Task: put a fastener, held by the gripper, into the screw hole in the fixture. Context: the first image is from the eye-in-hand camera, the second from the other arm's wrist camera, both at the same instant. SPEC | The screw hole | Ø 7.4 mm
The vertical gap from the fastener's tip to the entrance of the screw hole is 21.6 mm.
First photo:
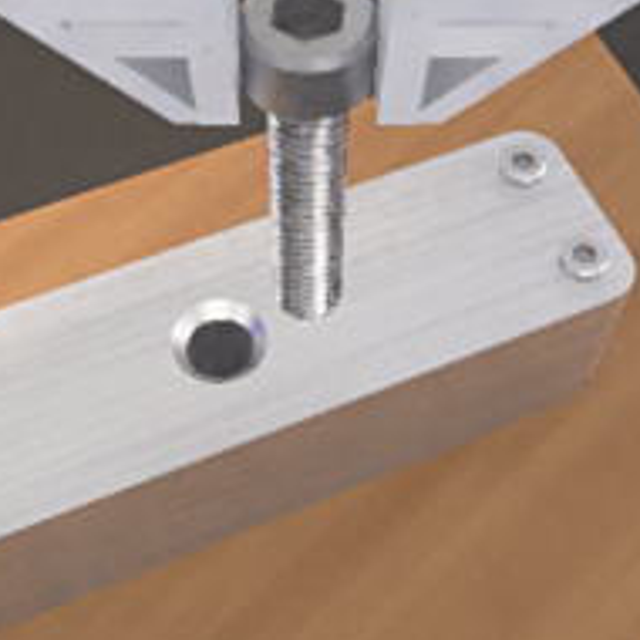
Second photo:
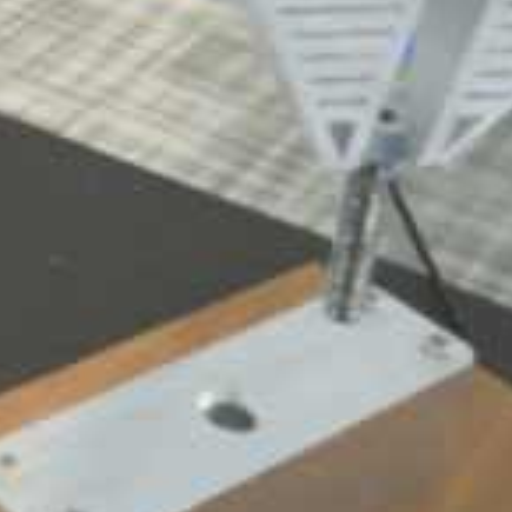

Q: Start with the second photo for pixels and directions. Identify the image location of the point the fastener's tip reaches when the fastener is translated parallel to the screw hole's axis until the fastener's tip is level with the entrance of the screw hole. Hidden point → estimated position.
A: [312, 437]
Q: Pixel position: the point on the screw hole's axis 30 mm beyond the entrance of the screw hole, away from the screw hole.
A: [269, 237]
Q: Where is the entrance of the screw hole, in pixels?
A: [232, 409]
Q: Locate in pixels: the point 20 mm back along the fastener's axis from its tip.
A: [365, 188]
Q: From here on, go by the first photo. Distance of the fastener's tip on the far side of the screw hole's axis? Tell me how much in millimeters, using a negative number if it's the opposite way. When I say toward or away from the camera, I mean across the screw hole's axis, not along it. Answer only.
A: -8.3
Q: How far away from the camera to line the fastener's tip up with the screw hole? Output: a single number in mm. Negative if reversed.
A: +8.3
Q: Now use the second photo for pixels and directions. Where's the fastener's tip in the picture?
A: [341, 314]
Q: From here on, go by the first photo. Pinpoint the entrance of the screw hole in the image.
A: [219, 340]
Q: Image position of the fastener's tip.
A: [307, 293]
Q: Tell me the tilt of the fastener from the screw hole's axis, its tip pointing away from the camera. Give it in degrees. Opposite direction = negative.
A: -3
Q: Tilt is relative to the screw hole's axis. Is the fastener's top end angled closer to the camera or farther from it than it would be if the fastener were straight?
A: It's angled farther from the camera.
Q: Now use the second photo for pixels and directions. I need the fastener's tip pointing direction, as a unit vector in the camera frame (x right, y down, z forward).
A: [-0.09, 0.92, 0.37]
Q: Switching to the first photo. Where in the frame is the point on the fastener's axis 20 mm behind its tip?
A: [307, 135]
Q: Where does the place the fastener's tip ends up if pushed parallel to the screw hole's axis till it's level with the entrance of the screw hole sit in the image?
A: [307, 405]
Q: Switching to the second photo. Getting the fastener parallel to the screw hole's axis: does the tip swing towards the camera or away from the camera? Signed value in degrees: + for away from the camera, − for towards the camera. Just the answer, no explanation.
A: +3
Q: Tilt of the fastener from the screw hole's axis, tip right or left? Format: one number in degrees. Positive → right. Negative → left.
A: +2
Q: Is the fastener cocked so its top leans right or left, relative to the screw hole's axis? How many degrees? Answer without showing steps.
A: 2° left
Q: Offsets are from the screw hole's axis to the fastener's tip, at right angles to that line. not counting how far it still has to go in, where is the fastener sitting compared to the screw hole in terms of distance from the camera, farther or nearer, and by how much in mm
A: nearer, 1.5 mm
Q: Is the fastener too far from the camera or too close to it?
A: Too close to the camera, by 1.5 mm.
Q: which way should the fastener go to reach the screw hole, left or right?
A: left
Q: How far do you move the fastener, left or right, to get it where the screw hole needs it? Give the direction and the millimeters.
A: 11.9 mm left
